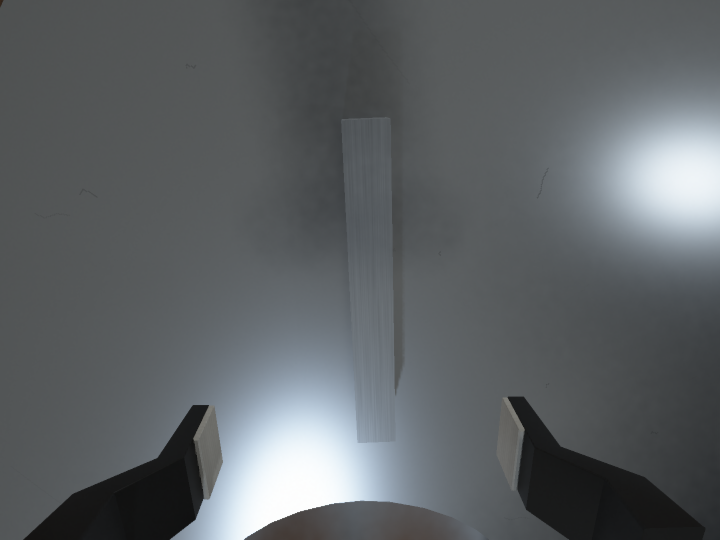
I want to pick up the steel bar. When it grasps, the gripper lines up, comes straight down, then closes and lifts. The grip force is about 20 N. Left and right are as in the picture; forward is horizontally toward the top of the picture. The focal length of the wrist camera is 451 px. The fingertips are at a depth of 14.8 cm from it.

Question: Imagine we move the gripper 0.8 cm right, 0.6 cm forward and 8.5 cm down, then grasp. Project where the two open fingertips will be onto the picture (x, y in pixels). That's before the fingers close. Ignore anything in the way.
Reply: [281, 308] and [463, 304]

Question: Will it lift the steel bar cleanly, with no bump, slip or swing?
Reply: No

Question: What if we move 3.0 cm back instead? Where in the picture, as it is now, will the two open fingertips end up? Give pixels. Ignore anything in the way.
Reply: [228, 503] and [489, 496]

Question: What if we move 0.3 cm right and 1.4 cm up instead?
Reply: [218, 464] and [523, 456]

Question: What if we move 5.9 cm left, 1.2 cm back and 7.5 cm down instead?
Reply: [143, 351] and [330, 347]

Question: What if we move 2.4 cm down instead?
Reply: [236, 390] and [479, 384]

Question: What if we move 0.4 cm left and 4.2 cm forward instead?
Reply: [190, 317] and [500, 309]

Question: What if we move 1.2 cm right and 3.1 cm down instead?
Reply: [270, 380] and [504, 373]

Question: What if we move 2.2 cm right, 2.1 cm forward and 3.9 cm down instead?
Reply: [298, 322] and [530, 316]

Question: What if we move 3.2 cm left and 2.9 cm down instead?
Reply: [158, 383] and [395, 377]
